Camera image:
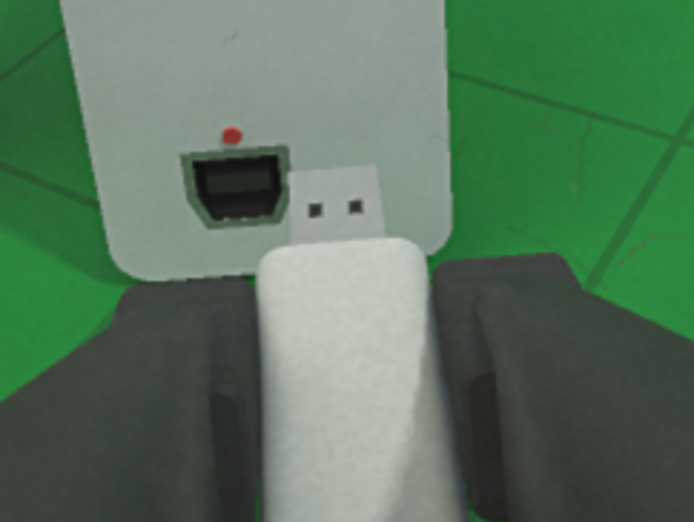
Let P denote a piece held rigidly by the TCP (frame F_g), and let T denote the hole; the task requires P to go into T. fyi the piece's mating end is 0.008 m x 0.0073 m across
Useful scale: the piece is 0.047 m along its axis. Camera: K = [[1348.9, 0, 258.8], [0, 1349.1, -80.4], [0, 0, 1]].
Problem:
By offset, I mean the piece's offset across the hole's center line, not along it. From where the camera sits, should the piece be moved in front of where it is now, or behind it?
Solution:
behind
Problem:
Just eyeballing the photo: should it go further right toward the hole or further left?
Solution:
It should go further left.
